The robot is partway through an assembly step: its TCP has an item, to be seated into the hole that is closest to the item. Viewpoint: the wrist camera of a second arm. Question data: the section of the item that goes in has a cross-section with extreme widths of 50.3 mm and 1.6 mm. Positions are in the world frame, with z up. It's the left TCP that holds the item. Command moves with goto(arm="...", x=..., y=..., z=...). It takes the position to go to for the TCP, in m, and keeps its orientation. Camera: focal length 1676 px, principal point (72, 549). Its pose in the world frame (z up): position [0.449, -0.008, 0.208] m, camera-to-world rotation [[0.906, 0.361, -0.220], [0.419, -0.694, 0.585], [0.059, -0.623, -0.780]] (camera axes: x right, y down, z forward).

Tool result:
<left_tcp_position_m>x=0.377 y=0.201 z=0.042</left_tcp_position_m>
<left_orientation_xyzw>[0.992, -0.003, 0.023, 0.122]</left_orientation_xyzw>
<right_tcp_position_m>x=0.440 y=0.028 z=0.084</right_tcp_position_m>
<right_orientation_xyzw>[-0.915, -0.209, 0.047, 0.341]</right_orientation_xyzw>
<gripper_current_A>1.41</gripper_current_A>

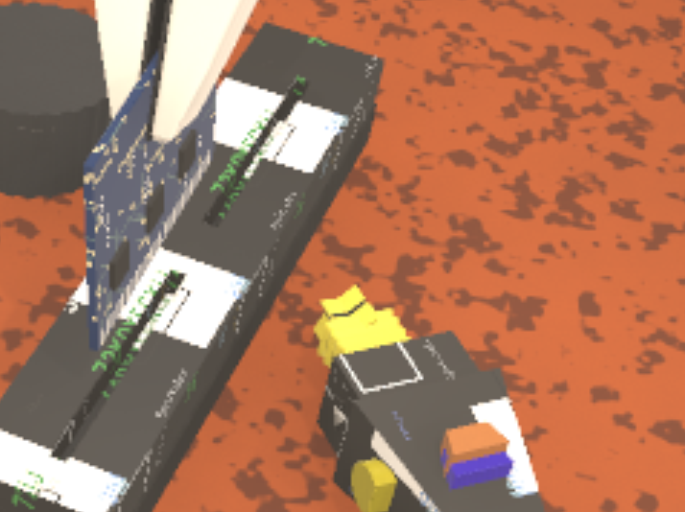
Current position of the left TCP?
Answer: x=0.377 y=0.201 z=0.042
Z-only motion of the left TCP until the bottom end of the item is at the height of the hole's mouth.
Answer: goto(arm="left", x=0.377, y=0.201, z=0.029)
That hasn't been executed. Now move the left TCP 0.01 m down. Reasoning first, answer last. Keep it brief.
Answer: Now at x=0.377 y=0.201 z=0.042
Move by x=0.000 y=0.000 z=-0.010
x: 0.377 + 0.000 = 0.377
y: 0.201 + 0.000 = 0.201
z: 0.042 - 0.010 = 0.032
Final answer: goto(arm="left", x=0.377, y=0.201, z=0.032)
